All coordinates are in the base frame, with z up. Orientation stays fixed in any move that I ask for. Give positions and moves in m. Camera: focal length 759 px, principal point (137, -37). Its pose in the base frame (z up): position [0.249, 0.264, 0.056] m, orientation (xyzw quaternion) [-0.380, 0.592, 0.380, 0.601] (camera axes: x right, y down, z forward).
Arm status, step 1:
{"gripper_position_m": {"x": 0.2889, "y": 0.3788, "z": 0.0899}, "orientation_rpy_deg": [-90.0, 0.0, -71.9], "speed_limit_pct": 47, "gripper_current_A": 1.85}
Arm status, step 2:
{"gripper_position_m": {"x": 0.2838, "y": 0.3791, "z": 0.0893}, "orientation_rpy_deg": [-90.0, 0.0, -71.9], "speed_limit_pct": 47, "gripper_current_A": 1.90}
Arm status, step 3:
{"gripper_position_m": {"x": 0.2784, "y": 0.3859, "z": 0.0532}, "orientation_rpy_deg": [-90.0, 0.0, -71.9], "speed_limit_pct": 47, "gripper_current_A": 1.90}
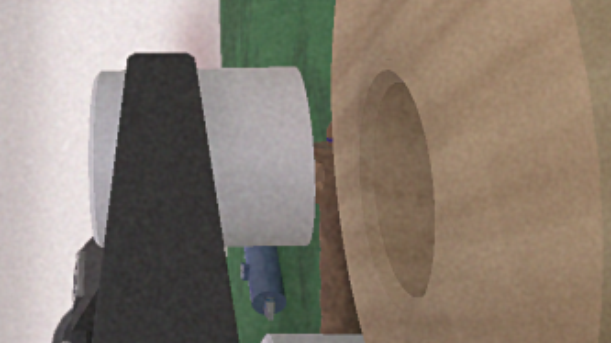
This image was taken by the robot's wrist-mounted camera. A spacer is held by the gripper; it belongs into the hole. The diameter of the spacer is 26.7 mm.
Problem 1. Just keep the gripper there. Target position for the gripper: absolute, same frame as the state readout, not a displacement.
{"x": 0.2784, "y": 0.3859, "z": 0.0532}
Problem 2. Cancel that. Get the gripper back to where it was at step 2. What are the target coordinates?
{"x": 0.2838, "y": 0.3791, "z": 0.0893}
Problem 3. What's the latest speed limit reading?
47%
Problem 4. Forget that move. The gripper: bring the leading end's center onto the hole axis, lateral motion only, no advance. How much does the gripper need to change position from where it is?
{"x": -0.0058, "y": -0.0078, "z": 0.0000}
